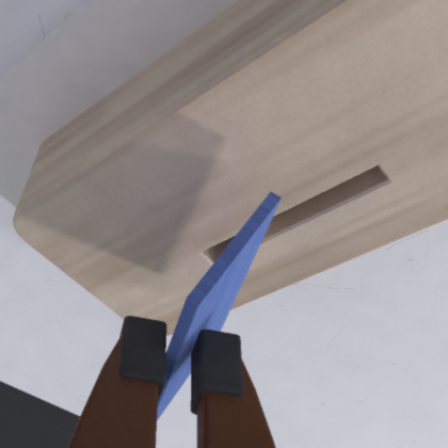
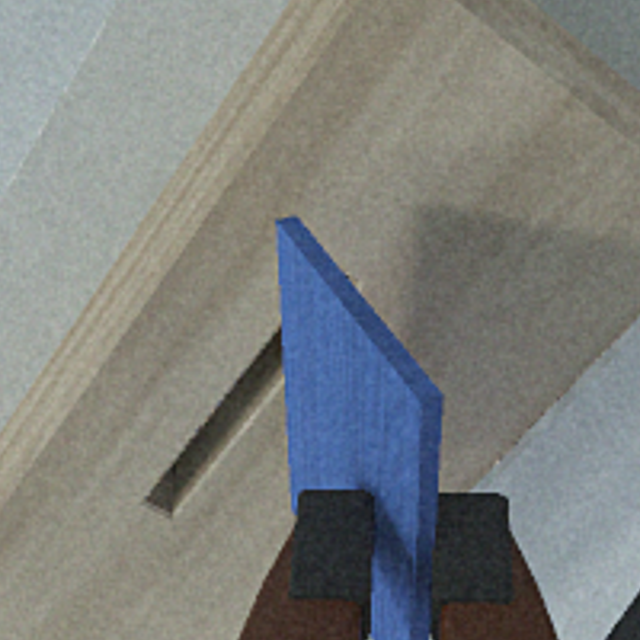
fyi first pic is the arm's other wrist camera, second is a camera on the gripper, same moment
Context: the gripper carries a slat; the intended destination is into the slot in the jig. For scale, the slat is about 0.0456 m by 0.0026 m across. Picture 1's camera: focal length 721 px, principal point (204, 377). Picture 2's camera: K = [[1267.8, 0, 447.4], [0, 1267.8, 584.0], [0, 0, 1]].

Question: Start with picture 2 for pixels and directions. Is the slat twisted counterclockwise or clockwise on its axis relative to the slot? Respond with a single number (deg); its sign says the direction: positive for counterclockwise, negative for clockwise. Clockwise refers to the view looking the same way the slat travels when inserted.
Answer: 37
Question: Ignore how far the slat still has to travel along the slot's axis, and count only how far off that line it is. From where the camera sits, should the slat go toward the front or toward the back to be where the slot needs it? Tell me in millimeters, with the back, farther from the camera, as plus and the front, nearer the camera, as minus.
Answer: +10.2 mm
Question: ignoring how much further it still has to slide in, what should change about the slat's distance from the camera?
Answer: make it farther
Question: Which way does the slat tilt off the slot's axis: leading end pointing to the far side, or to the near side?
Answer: Near side
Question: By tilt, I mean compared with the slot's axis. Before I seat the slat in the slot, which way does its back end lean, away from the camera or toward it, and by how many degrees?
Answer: Away from the camera, by 2 degrees.
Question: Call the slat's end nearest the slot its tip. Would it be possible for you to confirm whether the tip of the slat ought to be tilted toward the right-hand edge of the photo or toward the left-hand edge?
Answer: It ought to be tilted toward the right-hand edge.
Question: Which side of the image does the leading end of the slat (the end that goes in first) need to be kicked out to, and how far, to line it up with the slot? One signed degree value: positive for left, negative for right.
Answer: -22°
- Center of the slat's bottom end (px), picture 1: (243, 268)
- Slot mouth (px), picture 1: (288, 220)
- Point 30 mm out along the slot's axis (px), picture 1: (280, 322)
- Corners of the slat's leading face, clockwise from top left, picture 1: (271, 190), (282, 197), (220, 331), (211, 326)
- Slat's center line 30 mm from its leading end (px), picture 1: (182, 350)
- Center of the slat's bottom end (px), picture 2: (293, 375)
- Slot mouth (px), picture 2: (245, 400)
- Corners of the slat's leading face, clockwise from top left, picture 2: (275, 219), (296, 214), (307, 503), (290, 508)
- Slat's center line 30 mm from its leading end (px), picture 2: (393, 519)
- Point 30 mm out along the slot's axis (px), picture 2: (242, 541)
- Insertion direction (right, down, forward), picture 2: [-0.10, -0.68, 0.72]
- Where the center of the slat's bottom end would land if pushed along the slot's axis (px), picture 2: (292, 338)
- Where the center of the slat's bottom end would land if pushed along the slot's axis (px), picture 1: (246, 241)
